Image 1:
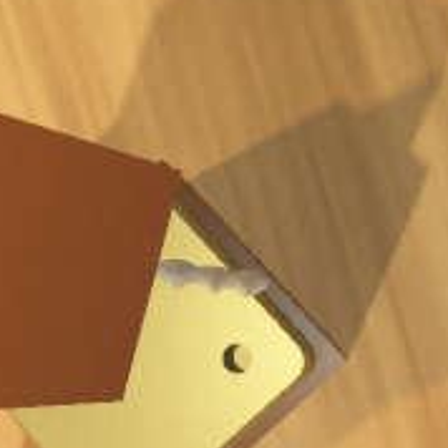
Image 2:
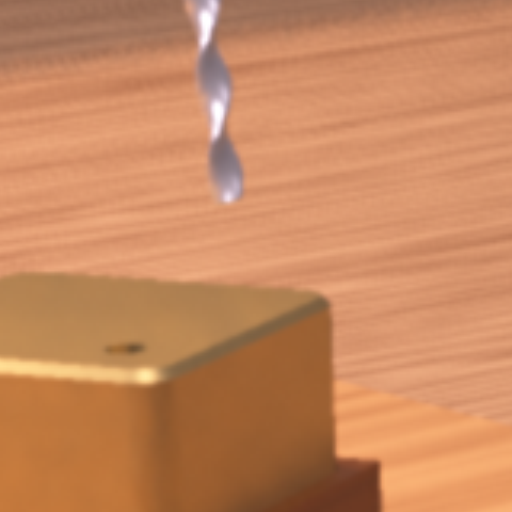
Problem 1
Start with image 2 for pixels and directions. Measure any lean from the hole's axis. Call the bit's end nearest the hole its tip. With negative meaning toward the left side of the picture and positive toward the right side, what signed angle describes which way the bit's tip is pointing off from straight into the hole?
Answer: +5°
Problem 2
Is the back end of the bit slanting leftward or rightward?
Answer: It slants leftward.
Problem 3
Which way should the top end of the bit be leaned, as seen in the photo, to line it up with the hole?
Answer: Right
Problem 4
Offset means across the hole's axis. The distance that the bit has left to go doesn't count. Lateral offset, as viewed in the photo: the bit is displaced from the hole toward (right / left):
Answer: Right
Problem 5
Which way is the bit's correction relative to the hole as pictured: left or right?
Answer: Left
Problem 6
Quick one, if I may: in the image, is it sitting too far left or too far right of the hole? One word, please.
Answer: right
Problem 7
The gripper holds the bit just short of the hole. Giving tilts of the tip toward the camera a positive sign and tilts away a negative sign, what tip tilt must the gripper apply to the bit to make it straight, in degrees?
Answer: -19°
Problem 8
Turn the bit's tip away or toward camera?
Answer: away
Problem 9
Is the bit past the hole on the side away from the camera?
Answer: No
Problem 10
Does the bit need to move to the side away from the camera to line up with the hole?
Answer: Yes
